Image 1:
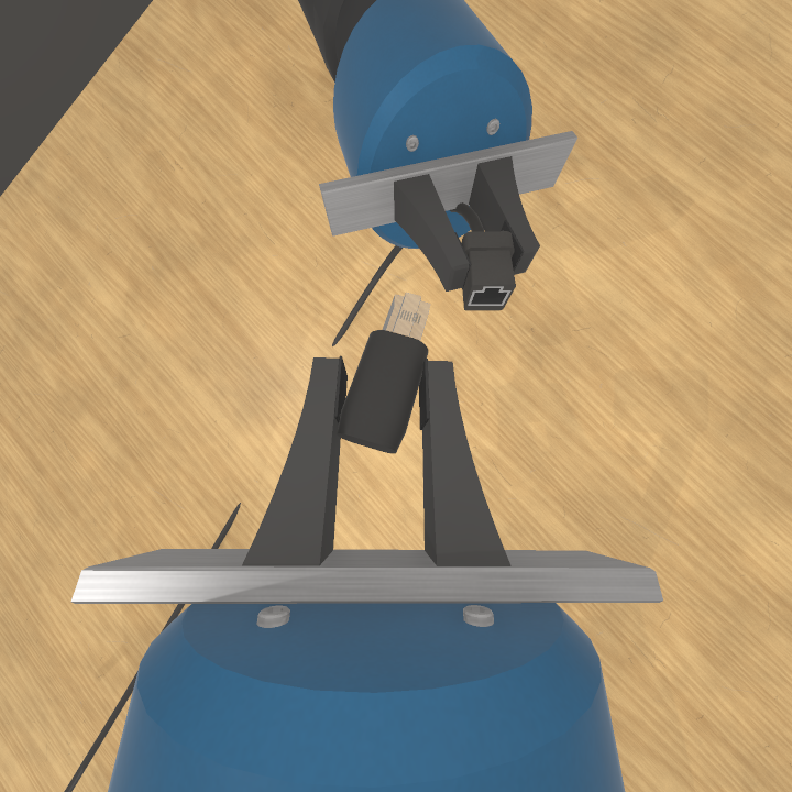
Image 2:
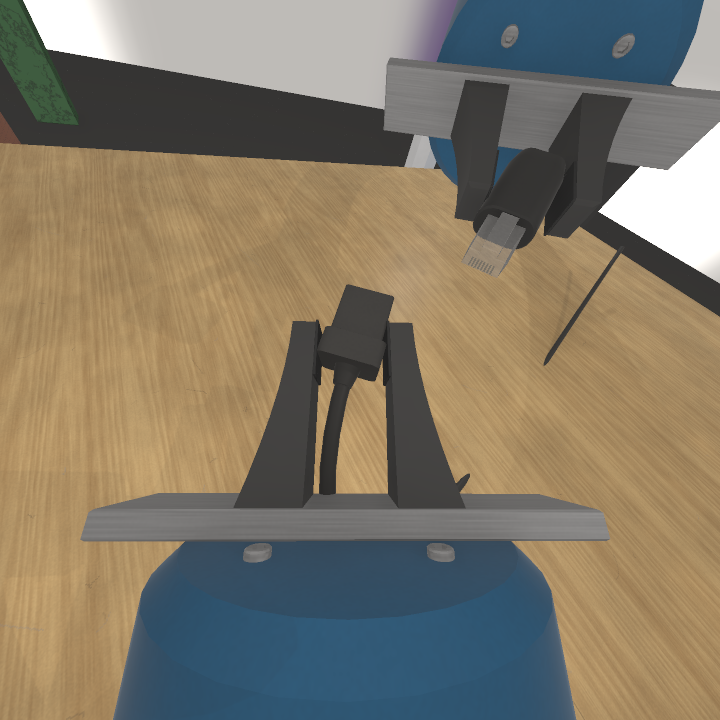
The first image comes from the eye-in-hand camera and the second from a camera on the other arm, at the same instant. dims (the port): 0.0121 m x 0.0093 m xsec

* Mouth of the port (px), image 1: (488, 298)
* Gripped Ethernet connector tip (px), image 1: (412, 304)
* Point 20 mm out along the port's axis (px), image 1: (494, 344)
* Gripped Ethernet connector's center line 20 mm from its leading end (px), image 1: (394, 358)
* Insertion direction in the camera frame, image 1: [0.01, -0.94, 0.35]
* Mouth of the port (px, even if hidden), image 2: (368, 302)
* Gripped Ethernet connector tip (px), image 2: (482, 263)
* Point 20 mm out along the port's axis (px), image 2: (383, 256)
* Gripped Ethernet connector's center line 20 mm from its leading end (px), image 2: (508, 219)
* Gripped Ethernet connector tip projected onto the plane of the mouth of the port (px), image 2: (476, 303)
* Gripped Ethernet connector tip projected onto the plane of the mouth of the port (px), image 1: (411, 270)

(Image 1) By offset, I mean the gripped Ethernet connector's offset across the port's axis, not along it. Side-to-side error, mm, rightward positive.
-26.2 mm

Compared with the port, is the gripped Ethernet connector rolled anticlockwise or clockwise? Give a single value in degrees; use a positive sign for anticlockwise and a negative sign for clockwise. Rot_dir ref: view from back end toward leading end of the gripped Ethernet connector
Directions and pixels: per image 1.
-3.6

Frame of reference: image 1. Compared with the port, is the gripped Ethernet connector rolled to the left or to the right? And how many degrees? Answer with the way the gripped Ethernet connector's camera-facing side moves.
3.6° right

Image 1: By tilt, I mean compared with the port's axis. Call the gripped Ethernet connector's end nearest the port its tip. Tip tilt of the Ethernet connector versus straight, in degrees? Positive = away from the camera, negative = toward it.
+4.4°

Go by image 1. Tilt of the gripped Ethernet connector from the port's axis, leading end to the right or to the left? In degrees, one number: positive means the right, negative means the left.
15.2

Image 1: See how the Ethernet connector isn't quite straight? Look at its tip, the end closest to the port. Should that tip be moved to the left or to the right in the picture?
Left

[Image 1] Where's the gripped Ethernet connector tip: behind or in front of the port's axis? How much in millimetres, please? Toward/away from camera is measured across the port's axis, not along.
21.1 mm in front

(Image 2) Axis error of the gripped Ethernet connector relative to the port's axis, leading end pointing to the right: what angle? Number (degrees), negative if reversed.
-15.8
